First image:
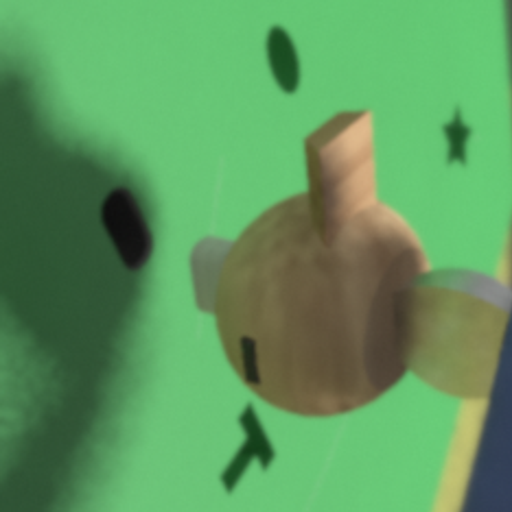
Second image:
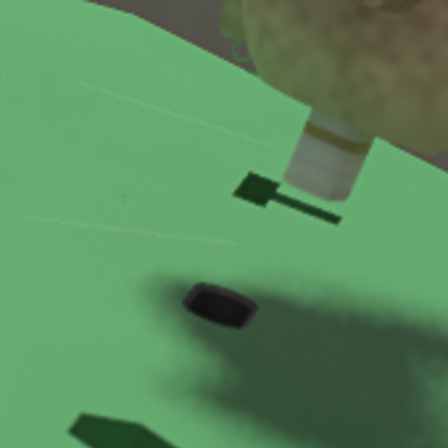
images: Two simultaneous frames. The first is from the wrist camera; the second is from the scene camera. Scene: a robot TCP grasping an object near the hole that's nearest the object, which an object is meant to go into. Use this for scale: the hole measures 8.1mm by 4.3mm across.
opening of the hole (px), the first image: [128, 229]
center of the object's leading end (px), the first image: [204, 273]
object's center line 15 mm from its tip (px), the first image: [344, 306]
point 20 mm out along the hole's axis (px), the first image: [305, 237]
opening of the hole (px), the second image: [220, 305]
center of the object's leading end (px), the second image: [314, 190]
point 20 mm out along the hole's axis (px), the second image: [311, 48]
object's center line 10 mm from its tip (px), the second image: [370, 61]
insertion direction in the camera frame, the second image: [-0.31, 0.83, 0.46]
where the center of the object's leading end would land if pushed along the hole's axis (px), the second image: [269, 314]
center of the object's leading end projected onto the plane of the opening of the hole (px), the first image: [117, 268]
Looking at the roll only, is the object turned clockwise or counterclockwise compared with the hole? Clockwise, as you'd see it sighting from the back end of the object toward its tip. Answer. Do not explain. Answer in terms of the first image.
clockwise
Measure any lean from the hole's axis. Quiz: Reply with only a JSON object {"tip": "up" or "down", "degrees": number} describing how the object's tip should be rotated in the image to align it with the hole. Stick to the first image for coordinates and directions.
{"tip": "down", "degrees": 9.2}
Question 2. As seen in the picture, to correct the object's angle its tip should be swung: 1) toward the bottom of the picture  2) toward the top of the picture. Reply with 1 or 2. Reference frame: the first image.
1
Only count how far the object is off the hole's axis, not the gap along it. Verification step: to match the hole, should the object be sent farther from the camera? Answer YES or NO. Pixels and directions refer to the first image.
YES
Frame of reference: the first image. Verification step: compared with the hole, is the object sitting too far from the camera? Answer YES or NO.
NO
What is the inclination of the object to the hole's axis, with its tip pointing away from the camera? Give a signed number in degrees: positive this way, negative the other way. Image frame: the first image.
-4.0
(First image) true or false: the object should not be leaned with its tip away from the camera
false
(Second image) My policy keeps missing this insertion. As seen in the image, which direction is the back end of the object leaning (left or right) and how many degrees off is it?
Right, 3.6 degrees
